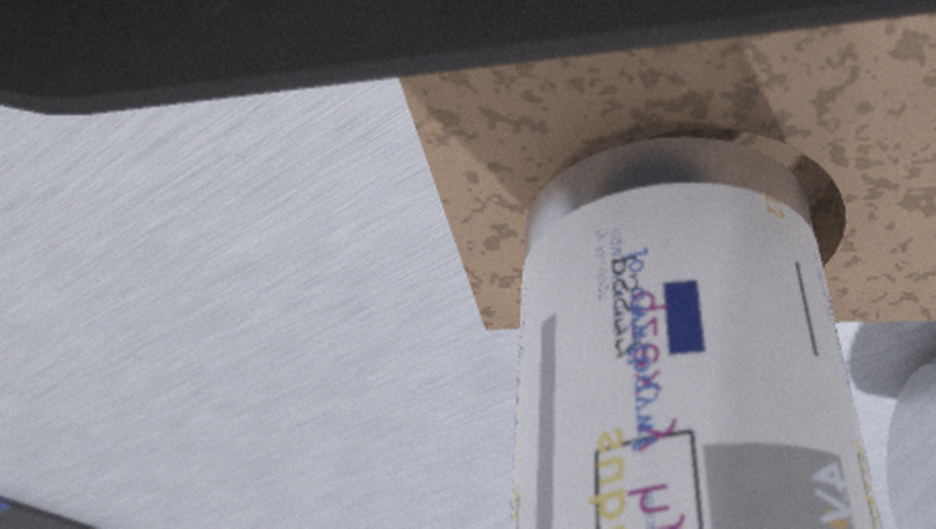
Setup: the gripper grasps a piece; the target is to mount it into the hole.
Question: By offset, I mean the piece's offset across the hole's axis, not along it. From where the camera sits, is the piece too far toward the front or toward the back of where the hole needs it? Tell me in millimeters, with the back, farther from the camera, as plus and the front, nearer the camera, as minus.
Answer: -7.8 mm
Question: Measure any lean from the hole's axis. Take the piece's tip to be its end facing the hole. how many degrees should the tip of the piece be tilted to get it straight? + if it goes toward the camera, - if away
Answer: -4.6°
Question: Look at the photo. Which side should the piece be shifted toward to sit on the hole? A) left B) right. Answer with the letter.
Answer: B
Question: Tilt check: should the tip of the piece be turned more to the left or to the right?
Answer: right
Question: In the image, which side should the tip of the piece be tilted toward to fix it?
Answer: Right
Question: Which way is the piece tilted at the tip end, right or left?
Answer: Left
